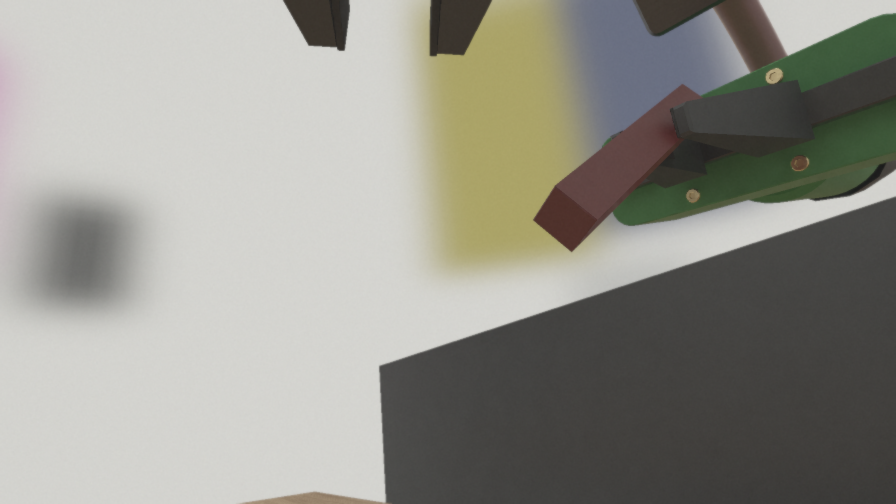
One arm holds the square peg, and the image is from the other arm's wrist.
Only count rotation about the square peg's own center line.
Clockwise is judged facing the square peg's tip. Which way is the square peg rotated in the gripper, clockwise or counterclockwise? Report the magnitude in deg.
29° counterclockwise

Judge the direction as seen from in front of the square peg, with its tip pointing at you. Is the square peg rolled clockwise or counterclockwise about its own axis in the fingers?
counterclockwise

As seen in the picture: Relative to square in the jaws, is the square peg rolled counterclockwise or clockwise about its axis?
counterclockwise

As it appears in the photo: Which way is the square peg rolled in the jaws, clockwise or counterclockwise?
counterclockwise
